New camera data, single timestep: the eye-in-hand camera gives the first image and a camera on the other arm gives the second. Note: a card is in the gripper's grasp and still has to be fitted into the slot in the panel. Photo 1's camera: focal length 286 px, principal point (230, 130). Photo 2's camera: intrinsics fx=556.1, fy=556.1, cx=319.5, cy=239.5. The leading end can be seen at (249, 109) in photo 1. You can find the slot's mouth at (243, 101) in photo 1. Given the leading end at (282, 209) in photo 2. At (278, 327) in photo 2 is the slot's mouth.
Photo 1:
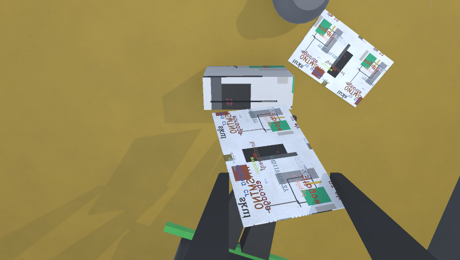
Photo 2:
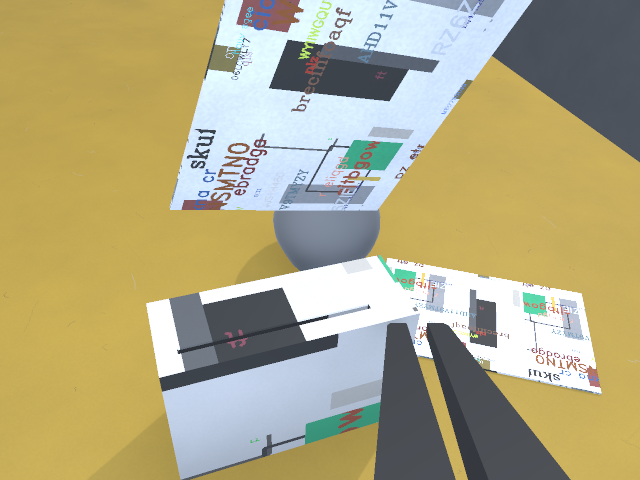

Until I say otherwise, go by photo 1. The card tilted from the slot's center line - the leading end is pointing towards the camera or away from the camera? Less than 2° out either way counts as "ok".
towards
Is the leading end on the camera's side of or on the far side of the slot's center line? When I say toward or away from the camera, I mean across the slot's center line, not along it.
camera's side
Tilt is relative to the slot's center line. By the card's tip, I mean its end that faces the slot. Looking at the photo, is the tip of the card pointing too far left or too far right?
It's pointing too far left.
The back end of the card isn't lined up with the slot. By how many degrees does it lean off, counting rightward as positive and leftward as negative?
+9°
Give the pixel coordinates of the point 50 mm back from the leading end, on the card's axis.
(273, 162)
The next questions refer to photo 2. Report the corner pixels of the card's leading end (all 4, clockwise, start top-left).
(175, 207), (371, 208), (372, 211), (176, 210)
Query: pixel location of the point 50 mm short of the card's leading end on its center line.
(370, 39)
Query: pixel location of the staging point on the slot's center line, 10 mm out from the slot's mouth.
(278, 301)
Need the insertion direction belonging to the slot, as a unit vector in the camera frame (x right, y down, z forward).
[-0.05, 0.78, 0.62]
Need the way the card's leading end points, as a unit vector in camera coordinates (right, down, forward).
[-0.36, 0.56, 0.75]
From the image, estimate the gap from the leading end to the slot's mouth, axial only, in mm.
35.7 mm
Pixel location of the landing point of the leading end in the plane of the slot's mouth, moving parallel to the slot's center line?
(281, 312)
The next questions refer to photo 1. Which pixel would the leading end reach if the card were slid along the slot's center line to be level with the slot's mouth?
(246, 95)
